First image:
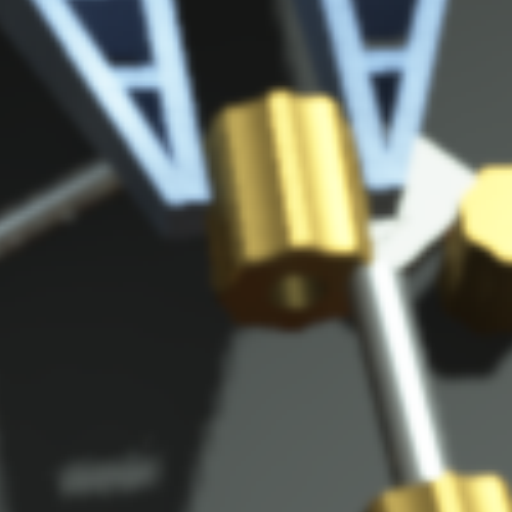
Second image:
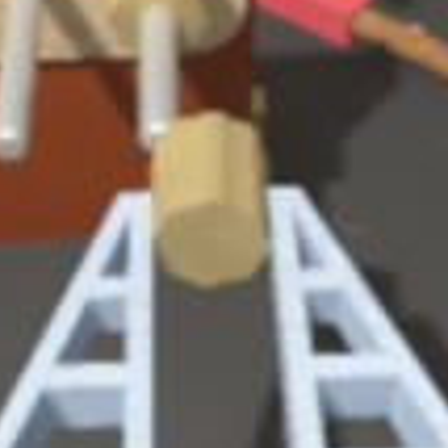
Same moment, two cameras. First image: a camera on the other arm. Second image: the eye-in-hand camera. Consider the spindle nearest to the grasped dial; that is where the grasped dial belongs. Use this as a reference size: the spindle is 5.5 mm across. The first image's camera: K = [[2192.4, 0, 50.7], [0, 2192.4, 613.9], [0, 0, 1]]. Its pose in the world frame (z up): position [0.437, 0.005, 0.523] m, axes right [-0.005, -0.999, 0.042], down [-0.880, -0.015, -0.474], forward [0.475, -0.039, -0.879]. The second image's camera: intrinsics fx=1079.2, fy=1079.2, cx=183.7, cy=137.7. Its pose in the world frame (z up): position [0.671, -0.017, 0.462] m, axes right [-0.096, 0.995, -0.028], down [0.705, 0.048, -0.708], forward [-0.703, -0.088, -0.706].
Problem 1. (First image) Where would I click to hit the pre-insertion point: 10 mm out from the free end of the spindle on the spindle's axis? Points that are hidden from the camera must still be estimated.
(353,196)
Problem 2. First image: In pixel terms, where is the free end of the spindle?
(373,278)
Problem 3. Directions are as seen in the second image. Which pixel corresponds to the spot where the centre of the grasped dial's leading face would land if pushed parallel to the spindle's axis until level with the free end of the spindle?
(209,150)
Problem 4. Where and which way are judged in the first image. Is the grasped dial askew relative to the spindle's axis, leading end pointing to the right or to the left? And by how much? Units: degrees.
left, 3°
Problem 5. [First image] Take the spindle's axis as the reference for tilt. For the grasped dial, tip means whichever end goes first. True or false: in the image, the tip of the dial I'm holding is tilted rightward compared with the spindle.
False
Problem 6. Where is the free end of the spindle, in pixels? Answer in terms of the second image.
(160,141)
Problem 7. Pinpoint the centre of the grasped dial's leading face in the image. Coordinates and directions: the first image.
(297,292)
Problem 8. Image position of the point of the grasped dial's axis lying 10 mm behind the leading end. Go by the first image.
(284,205)
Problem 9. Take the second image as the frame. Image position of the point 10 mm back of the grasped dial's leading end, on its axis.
(210,203)
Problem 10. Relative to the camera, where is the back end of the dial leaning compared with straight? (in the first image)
Toward the camera
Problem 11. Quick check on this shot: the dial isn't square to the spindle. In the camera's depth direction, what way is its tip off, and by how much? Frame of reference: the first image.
Away from the camera, 3°
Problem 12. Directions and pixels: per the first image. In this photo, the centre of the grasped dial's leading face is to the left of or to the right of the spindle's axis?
left
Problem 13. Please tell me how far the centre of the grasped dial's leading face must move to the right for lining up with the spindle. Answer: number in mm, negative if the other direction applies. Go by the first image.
+7.3
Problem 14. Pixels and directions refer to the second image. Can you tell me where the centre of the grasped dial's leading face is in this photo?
(209,154)
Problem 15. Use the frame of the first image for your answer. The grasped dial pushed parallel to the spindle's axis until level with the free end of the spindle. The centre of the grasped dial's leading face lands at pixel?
(299,298)
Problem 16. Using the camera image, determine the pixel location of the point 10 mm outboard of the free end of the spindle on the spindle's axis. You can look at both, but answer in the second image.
(160,194)
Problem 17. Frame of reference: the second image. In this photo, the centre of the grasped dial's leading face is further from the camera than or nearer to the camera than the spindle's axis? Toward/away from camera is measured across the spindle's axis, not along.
further
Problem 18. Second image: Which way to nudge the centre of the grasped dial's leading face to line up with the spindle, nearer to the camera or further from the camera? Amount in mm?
nearer, 2.3 mm
